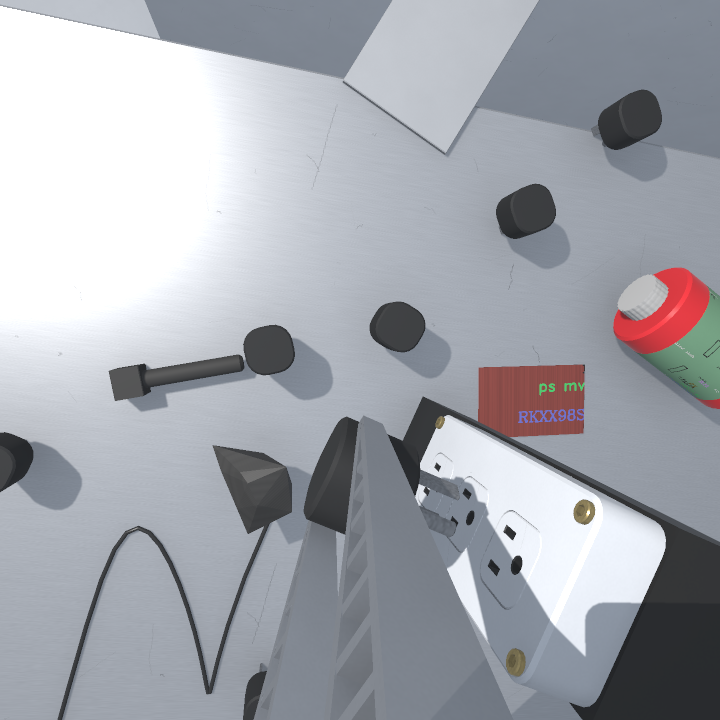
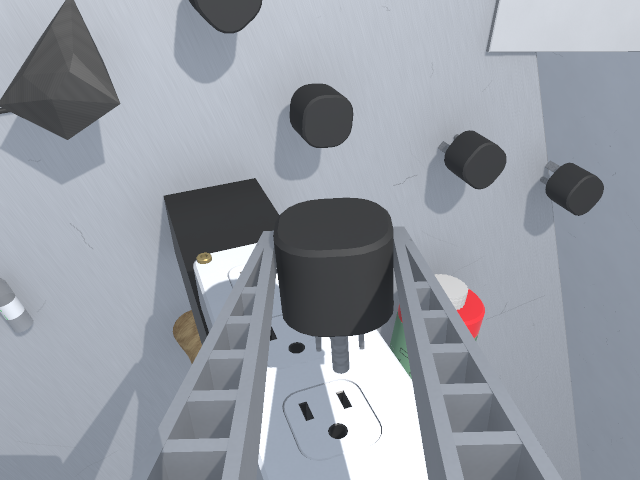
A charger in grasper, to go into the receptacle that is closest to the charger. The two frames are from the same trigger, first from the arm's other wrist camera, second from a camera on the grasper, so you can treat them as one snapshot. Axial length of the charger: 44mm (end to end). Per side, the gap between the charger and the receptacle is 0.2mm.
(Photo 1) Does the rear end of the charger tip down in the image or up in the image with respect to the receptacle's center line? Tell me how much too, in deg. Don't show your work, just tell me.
Up, 0.3 degrees
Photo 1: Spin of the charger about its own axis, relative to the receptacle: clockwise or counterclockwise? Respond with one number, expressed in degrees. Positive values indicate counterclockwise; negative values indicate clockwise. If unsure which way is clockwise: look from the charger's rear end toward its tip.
-20.3
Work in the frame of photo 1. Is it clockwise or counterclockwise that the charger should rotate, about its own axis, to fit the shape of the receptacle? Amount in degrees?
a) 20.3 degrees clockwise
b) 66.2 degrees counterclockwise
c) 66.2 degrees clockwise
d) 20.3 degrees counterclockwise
d
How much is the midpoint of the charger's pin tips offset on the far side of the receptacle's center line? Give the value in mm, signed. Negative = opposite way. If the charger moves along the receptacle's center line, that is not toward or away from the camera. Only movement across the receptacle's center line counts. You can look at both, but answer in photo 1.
0
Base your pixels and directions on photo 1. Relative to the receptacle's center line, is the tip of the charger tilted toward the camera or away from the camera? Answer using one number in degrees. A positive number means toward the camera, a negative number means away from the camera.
2.8
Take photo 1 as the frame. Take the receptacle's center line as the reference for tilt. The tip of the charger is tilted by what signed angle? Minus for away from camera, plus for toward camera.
+2.8°
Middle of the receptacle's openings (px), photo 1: [508, 556]
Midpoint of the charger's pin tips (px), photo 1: [450, 517]
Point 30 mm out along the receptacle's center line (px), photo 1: [426, 523]
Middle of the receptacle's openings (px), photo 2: [331, 416]
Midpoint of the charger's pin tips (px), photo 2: [340, 355]
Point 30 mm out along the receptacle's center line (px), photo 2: [327, 343]
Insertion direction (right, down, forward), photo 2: [0.04, 0.85, 0.52]
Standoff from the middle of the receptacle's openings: 23 mm
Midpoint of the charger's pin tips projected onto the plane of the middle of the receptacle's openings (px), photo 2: [342, 410]
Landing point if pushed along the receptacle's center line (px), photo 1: [512, 543]
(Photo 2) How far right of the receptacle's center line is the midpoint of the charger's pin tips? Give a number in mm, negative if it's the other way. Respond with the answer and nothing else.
4
